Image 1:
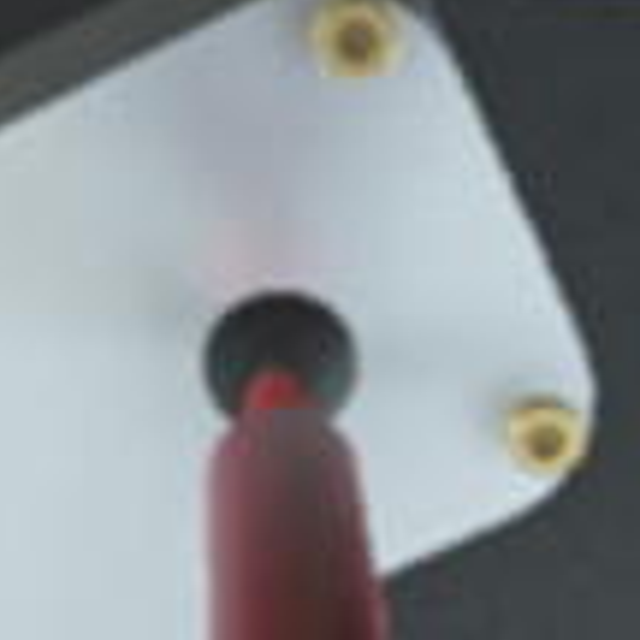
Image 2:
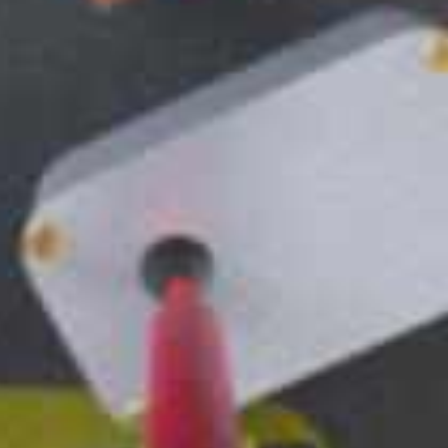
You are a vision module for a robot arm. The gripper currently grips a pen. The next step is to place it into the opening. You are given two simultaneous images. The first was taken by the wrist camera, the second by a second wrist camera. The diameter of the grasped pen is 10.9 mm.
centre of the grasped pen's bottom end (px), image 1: [273, 364]
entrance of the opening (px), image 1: [280, 365]
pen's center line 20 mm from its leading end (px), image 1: [281, 459]
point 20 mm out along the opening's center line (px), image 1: [288, 460]
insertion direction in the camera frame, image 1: [-0.03, -0.44, 0.90]
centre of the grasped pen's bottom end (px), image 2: [181, 277]
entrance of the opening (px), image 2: [177, 271]
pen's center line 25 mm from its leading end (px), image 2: [185, 336]
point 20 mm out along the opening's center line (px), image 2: [180, 316]
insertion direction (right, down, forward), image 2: [-0.03, -0.44, 0.90]
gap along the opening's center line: 1.4 mm
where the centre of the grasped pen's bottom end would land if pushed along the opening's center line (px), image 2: [181, 274]
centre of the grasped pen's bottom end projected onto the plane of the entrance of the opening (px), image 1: [272, 358]

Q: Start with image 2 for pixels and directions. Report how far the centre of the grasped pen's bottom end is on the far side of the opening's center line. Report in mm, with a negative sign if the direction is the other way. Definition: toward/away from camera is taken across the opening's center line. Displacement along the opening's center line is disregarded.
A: 0.6
